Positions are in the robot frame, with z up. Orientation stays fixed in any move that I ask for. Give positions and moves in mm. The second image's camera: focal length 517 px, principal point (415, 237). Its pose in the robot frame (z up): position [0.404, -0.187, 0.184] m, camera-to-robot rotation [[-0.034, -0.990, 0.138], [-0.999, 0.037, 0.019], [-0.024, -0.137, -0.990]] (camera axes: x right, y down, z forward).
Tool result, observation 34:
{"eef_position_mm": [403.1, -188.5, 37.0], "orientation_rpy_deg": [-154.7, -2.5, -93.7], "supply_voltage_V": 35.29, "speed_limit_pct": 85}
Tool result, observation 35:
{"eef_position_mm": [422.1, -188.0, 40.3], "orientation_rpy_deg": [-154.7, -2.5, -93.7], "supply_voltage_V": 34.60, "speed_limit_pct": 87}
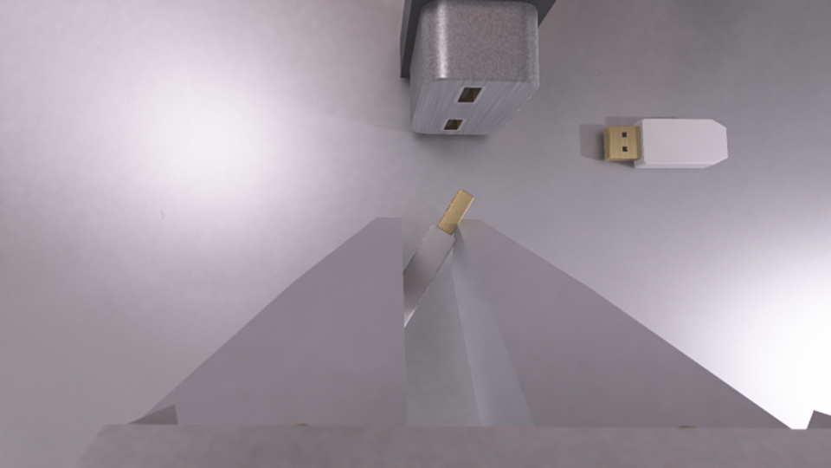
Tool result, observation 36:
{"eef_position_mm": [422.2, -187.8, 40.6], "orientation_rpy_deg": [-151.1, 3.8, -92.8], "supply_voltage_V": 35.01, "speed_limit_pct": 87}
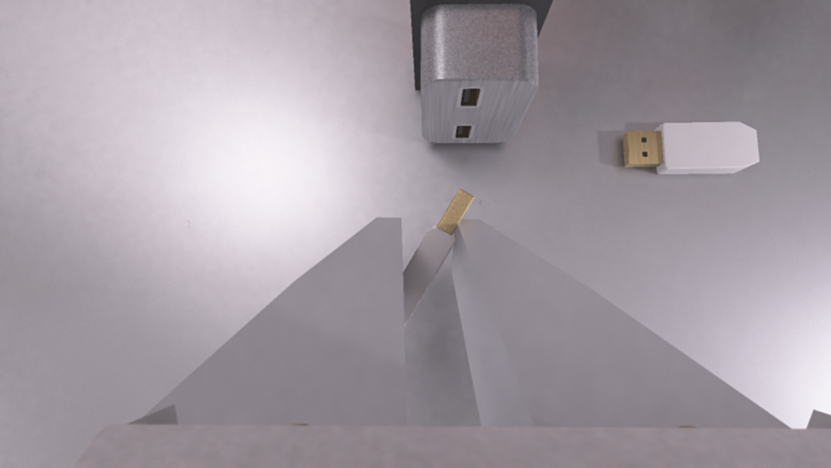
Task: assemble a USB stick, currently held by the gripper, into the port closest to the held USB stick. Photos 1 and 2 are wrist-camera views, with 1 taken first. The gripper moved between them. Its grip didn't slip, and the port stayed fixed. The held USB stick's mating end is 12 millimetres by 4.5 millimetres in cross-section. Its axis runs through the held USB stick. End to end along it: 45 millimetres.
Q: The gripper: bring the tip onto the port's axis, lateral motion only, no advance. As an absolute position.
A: [422.1, -189.3, 39.9]
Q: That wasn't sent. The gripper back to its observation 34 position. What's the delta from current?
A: [-19.1, -0.7, -3.6]
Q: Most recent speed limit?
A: 87%
